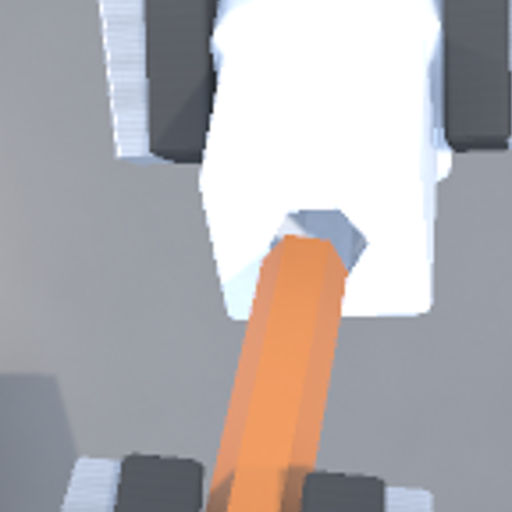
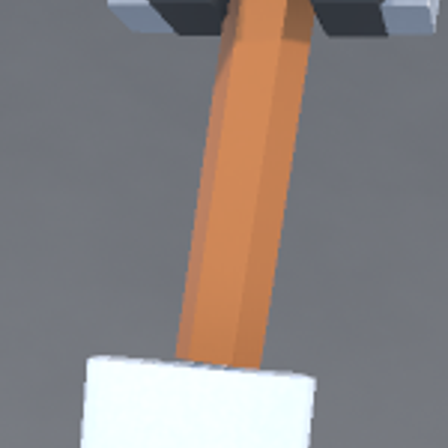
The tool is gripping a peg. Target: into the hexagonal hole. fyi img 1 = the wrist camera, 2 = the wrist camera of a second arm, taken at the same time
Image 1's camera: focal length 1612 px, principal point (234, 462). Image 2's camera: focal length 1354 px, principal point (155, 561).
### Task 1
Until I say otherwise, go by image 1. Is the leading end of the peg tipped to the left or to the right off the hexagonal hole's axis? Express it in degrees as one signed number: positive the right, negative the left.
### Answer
3

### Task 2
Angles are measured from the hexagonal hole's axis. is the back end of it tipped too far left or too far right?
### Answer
left

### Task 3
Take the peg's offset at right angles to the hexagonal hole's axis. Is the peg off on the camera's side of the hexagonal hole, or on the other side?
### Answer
the other side

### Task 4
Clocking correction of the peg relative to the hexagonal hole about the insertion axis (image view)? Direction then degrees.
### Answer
CCW 12 deg

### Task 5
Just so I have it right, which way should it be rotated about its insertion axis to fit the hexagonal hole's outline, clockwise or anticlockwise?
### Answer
Anticlockwise

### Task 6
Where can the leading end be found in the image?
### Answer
(305, 265)

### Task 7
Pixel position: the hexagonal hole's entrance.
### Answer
(318, 244)

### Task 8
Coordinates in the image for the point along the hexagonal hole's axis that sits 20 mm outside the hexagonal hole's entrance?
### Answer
(301, 395)

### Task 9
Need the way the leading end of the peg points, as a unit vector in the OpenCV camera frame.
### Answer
[0.16, -0.74, 0.65]

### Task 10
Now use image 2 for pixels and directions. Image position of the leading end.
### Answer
(217, 363)

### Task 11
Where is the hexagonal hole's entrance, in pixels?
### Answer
(200, 366)

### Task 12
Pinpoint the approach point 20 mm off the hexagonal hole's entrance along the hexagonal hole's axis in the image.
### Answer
(221, 147)

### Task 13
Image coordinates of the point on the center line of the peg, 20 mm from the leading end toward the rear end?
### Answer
(249, 149)

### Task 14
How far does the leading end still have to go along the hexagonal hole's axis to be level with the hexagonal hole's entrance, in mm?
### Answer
0.4 mm

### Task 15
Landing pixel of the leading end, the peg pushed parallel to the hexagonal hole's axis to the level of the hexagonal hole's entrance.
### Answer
(216, 367)

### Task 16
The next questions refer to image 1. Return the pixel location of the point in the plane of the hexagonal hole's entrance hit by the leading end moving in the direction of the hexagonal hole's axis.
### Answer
(305, 263)

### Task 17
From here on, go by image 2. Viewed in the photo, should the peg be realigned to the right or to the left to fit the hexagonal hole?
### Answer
Left

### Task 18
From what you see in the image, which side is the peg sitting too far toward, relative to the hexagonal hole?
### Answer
The right

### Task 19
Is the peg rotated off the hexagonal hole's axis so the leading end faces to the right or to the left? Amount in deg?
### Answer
3 degrees left
